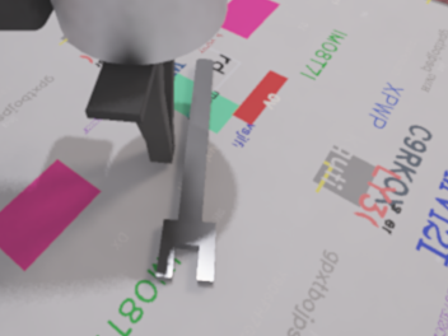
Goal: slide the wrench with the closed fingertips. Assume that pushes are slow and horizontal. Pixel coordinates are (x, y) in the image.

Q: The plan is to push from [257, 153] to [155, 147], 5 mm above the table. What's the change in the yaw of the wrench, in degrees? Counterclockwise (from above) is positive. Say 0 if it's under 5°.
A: 22
